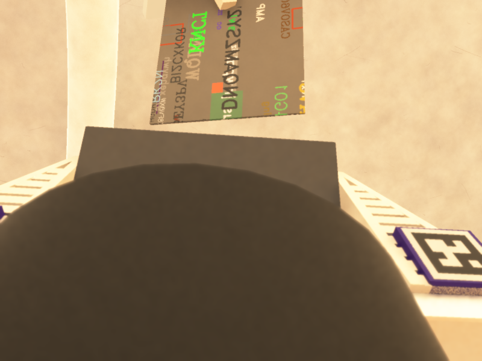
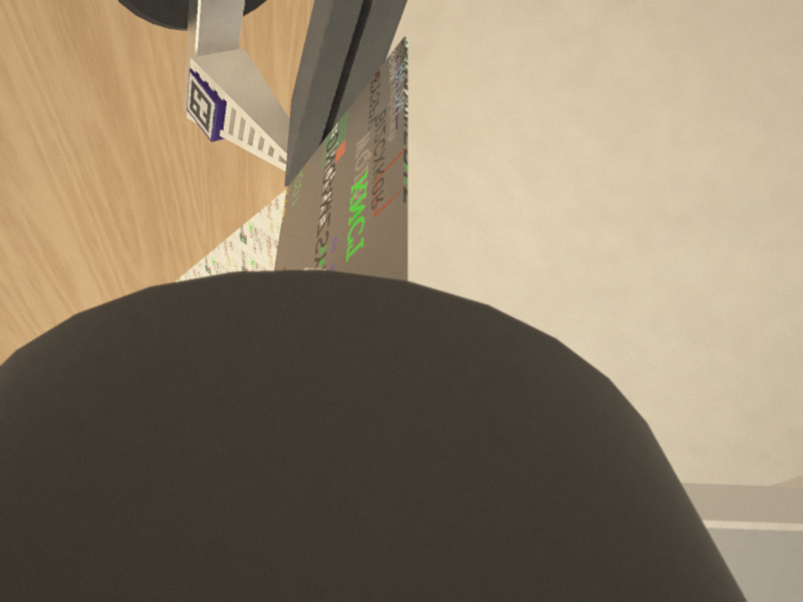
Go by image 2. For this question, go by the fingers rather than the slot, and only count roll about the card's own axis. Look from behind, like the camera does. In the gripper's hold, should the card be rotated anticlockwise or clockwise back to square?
It should be rotated anticlockwise by 30 degrees.
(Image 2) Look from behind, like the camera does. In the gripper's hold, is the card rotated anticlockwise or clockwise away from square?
It's rotated clockwise by 30 degrees.
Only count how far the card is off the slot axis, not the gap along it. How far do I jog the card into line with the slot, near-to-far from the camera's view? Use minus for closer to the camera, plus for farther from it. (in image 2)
-6.1 mm
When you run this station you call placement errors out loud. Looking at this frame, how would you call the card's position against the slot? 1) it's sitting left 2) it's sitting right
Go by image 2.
1
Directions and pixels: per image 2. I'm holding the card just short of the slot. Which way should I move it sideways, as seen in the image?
Right.
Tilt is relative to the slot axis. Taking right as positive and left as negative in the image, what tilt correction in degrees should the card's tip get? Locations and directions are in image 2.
-3°
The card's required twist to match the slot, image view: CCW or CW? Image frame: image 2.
CCW
